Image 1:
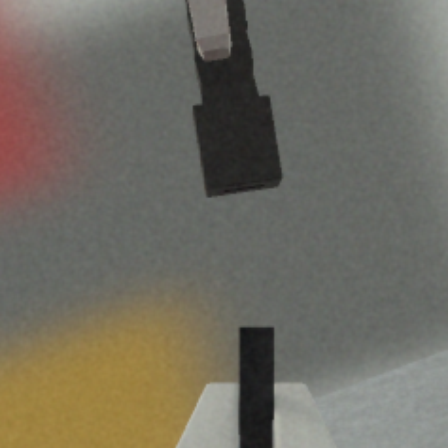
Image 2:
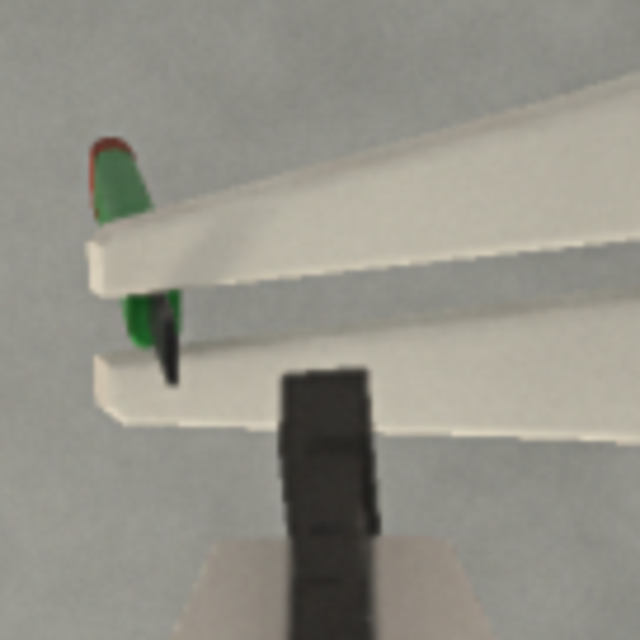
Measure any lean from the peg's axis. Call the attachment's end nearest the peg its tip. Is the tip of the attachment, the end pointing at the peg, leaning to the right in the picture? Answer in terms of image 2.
Yes
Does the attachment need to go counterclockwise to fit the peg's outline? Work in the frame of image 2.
No
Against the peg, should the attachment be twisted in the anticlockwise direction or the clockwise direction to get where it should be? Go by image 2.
clockwise
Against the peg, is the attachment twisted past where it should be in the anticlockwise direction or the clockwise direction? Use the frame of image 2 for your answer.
anticlockwise
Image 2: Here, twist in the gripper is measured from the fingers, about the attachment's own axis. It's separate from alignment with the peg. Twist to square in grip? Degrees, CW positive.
+5°
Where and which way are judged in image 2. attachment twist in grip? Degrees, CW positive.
-5°
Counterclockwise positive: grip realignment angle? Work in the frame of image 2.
-5°
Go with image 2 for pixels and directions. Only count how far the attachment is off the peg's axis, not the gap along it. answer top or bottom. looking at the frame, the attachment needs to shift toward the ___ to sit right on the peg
top
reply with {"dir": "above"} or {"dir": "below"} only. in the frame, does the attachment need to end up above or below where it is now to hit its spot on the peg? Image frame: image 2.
{"dir": "above"}
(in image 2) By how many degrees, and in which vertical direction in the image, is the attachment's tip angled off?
9° up
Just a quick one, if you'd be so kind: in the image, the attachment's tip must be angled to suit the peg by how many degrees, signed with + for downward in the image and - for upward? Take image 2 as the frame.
+9°
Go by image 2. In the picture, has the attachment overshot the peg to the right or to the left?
It has overshot to the right.
